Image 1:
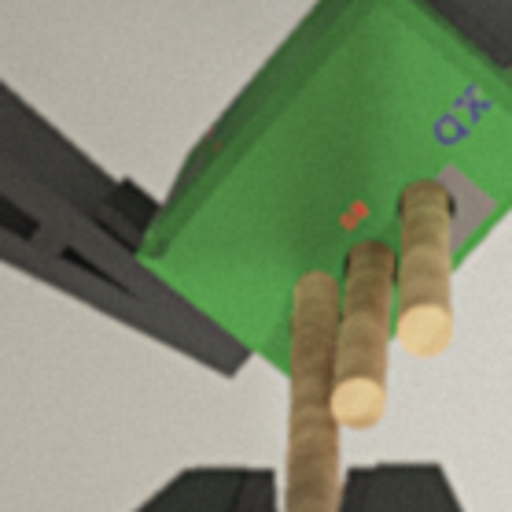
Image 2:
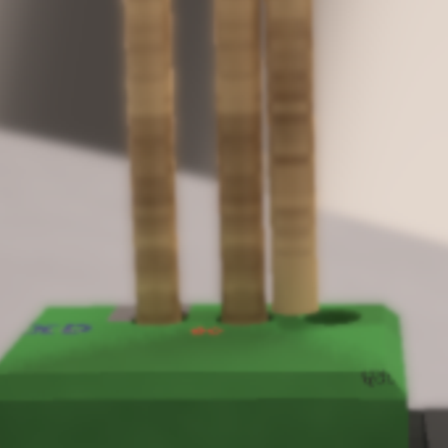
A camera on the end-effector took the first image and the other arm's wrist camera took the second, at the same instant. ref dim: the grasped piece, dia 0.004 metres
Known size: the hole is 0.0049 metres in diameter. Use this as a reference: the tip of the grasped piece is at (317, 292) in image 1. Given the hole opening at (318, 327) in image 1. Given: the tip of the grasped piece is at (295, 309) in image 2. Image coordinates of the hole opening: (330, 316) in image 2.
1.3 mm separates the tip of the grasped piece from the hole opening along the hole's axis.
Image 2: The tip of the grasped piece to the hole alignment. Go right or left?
right

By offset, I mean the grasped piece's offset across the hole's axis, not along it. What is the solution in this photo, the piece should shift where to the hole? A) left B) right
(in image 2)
B

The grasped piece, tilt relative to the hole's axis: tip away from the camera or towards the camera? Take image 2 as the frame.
towards

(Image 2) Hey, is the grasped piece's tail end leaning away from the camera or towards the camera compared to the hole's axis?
away

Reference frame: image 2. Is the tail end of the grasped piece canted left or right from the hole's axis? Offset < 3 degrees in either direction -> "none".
none

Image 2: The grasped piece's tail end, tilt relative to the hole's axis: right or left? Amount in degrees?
1 degree left

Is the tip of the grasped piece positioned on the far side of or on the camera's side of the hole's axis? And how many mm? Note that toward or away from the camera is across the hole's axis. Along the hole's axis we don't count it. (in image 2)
2.3 mm to the camera's side

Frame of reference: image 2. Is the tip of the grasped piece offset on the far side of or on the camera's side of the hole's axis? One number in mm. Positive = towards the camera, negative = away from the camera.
2.3
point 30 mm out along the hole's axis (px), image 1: (296, 460)
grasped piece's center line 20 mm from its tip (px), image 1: (315, 378)
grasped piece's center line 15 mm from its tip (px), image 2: (291, 132)
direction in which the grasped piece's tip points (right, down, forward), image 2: [0.01, 0.94, 0.35]
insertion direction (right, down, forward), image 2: [0.00, 0.92, 0.40]
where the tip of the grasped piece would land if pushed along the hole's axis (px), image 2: (295, 324)
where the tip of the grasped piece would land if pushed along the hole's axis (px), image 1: (317, 288)

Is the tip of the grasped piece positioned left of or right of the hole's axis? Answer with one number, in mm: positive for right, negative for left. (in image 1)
-0.6

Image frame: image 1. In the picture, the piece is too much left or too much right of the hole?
Too much left
